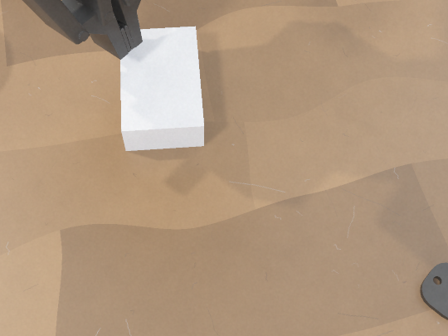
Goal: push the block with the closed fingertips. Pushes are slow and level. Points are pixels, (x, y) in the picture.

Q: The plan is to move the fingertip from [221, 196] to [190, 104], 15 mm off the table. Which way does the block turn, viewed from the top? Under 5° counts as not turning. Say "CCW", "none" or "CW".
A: CCW
